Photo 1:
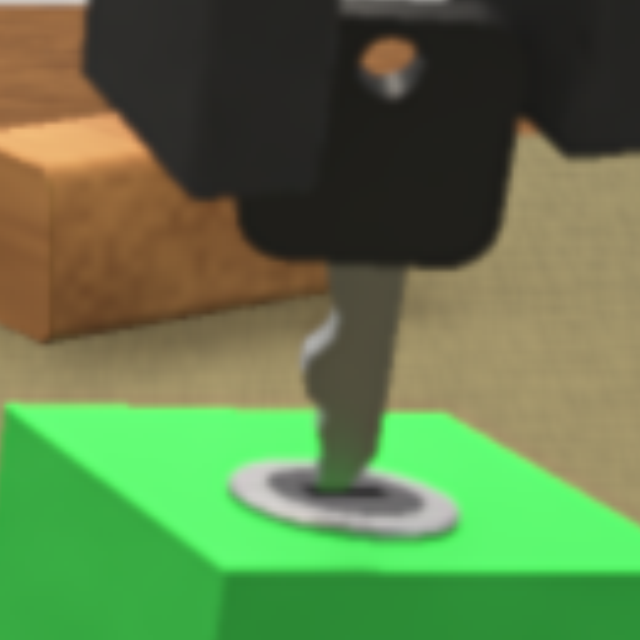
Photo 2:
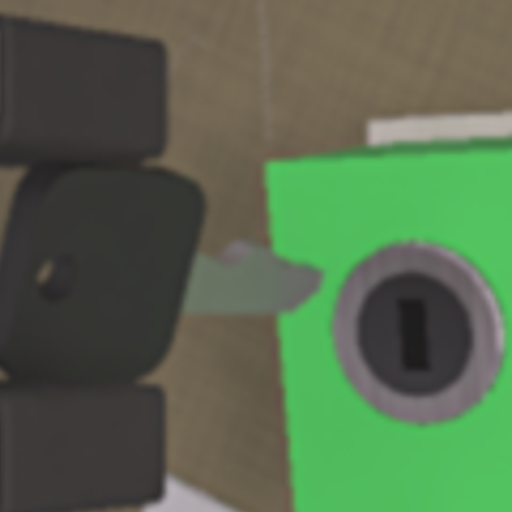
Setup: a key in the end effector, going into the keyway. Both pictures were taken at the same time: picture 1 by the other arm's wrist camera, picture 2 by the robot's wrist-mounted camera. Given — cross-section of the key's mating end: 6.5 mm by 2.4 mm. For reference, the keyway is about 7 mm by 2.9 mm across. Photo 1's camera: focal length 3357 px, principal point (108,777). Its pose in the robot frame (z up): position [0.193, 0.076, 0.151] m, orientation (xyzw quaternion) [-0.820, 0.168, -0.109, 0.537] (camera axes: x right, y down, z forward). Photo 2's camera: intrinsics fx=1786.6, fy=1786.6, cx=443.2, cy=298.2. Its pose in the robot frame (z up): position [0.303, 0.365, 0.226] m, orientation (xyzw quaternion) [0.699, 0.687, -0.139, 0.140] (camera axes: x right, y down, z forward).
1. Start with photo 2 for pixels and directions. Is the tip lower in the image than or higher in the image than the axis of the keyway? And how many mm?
8.6 mm higher

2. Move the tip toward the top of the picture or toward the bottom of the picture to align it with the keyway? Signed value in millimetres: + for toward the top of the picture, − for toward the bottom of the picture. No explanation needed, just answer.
-8.6

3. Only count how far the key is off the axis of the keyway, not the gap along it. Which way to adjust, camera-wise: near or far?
Near.

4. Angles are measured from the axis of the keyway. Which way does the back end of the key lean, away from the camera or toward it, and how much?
Away from the camera, 10.5 degrees.

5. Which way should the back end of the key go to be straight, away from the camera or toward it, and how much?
Toward the camera, 10.5 degrees.

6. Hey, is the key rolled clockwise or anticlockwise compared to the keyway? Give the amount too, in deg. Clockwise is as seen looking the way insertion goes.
19.6 degrees clockwise

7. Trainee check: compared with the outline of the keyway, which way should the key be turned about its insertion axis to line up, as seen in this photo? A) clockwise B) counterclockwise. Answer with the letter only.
B

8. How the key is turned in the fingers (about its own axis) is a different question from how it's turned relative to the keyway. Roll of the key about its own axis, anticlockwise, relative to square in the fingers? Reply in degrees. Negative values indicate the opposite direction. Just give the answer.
-19.6

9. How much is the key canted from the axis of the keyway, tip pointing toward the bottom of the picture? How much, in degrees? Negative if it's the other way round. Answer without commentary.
12.3
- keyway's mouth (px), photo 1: (345,492)
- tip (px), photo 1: (329,481)
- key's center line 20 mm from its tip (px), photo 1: (363,237)
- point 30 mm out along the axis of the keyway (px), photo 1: (408,103)
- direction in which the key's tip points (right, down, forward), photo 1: [-0.08, 0.80, 0.59]
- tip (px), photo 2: (314,276)
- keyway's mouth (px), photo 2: (413,334)
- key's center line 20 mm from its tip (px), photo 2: (165,274)
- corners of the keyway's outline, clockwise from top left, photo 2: (397,299), (425,299), (430,370), (402,370)
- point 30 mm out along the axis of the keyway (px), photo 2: (268,396)
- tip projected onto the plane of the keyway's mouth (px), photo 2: (329,271)
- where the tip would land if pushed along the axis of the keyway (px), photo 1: (322,525)
